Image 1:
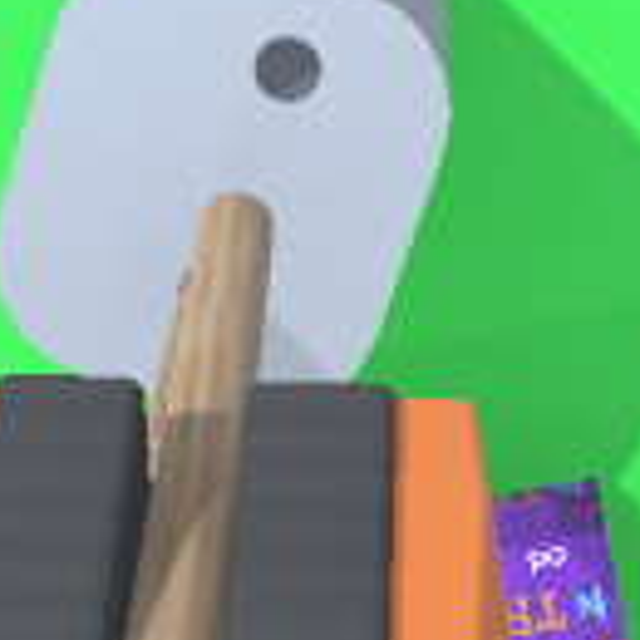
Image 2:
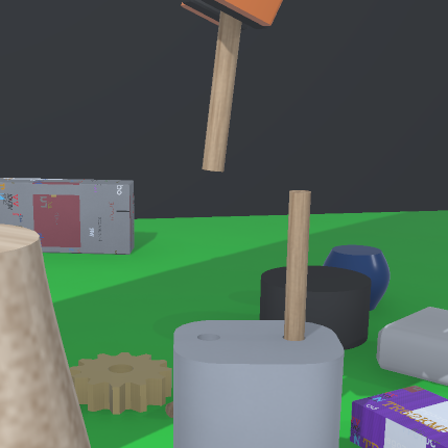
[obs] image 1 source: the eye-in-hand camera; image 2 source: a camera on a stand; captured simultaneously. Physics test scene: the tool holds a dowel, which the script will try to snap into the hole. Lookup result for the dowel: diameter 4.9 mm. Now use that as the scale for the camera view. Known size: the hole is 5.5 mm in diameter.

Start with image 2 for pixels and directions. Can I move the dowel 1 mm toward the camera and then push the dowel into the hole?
No. That move goes the wrong way. Swing the dowel's tail end 6° left and 3° toward the camera, pivoting on its leading end. Move the dowel 1 mm away from the camera. Then push it straight in.
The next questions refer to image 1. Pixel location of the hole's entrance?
(288, 69)
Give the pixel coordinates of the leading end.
(236, 226)
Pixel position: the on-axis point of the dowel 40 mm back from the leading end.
(187, 573)
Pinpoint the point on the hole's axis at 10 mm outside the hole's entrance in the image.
(280, 103)
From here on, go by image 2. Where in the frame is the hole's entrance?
(208, 337)
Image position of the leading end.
(212, 170)
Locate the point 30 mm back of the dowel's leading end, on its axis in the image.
(229, 32)
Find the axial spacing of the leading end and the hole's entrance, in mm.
40 mm
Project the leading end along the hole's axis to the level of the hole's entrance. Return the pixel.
(210, 338)
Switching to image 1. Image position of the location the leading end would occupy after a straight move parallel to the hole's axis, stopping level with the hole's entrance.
(274, 69)
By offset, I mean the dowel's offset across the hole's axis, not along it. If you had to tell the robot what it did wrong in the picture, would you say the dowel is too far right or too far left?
I'd say it's too far left.
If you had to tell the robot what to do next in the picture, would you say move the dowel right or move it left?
I'd say move it right.
